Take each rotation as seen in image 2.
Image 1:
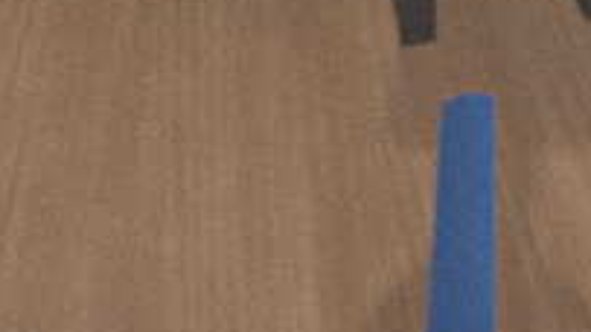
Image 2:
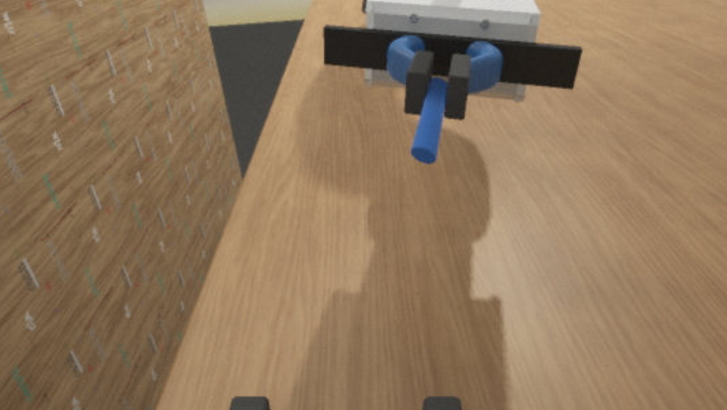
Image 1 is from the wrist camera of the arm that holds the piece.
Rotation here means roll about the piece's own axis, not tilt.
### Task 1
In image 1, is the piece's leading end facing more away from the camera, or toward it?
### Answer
away

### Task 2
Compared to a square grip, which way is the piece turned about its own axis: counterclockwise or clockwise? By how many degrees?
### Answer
clockwise, 19 degrees

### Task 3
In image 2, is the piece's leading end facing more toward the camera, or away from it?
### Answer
toward
